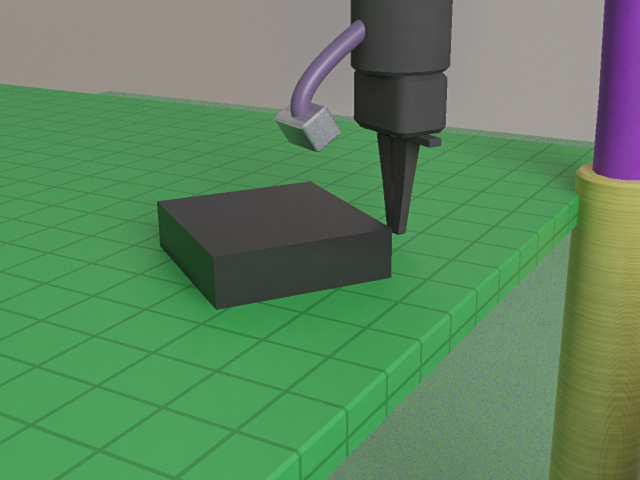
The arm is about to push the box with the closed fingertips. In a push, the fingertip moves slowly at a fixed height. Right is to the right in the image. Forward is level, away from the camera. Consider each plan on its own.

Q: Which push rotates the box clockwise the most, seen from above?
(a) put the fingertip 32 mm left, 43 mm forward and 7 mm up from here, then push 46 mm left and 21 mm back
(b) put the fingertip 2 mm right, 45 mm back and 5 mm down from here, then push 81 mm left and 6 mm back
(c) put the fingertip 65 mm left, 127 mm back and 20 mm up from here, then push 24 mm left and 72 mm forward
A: (b)

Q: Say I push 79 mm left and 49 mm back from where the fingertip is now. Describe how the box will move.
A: It slides, and turns clockwise by about 10° (seen from above).

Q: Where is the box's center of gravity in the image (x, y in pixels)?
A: [269, 237]

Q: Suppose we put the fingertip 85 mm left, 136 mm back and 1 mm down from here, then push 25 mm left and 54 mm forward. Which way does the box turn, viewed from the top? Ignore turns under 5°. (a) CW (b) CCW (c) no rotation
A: a

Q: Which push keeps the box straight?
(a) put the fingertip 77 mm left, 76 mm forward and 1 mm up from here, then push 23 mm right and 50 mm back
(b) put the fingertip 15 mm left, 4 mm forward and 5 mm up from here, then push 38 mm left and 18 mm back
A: (b)

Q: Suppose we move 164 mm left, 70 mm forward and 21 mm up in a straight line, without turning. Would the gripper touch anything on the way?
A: Yes

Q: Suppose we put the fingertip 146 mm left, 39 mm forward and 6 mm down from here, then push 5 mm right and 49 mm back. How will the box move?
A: It slides, and turns counterclockwise by about 15° (seen from above).

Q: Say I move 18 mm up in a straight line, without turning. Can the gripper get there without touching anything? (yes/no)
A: yes

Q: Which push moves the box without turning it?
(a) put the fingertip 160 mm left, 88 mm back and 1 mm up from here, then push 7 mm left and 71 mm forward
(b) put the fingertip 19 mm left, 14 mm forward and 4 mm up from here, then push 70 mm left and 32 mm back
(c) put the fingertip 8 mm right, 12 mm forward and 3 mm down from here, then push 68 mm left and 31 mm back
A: (c)

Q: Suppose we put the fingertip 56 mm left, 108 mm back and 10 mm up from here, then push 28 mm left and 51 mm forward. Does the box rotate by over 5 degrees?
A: No.

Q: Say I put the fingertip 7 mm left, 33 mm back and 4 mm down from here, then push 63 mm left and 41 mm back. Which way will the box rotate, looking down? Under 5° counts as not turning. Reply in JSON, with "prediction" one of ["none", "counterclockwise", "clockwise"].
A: {"prediction": "clockwise"}
